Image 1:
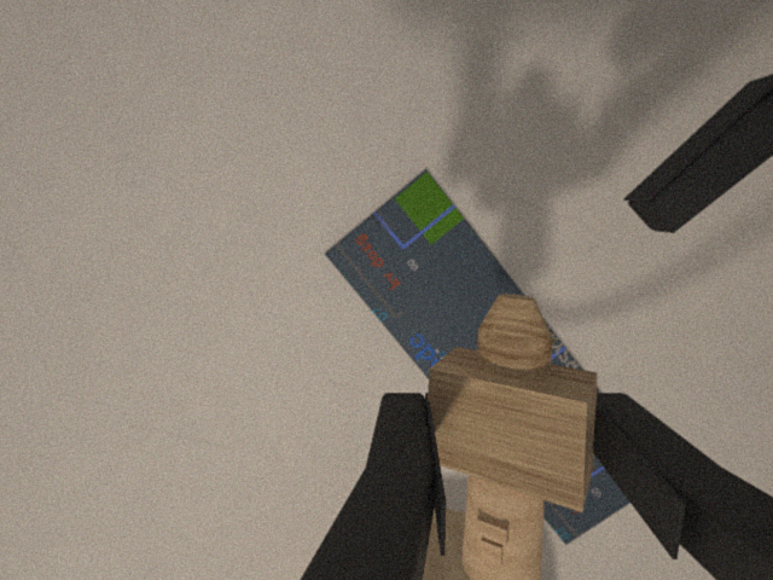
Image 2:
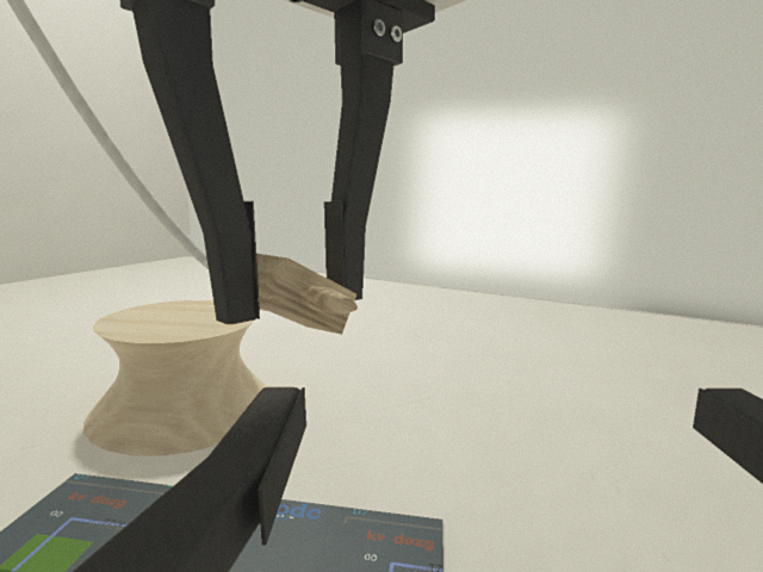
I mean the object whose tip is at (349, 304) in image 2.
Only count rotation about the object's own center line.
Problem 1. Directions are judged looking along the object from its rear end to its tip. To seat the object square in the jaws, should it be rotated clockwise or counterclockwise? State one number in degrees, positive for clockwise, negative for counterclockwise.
29
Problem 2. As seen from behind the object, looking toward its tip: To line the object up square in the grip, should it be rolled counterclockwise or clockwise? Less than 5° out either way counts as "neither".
Clockwise
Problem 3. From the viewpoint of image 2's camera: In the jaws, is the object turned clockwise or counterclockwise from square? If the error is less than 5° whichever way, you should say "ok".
Clockwise
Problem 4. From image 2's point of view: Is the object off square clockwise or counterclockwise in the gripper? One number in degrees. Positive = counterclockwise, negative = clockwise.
-29
